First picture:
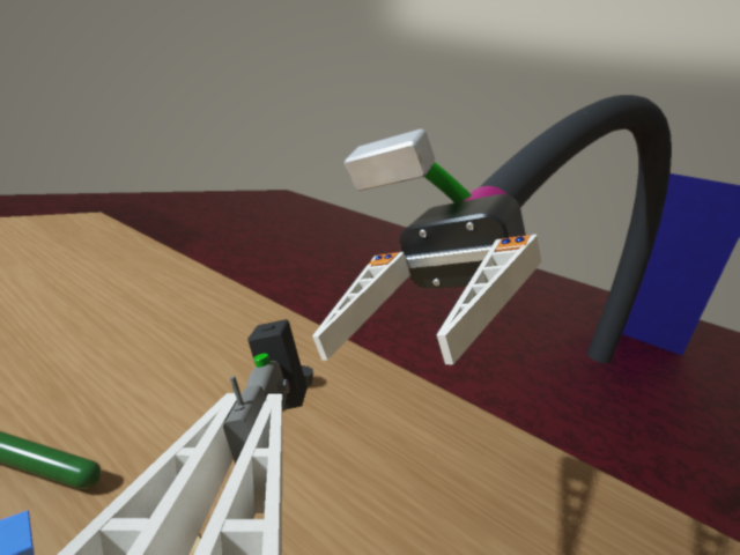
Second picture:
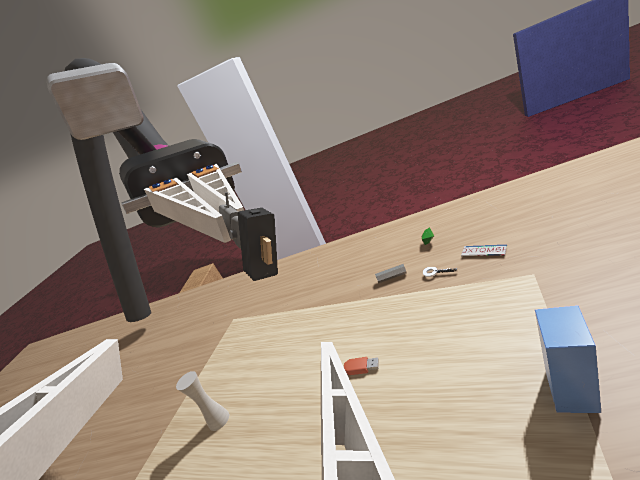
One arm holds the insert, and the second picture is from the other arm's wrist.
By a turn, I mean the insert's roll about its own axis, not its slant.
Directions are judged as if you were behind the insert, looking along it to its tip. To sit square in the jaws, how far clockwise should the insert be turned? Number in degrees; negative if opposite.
+13
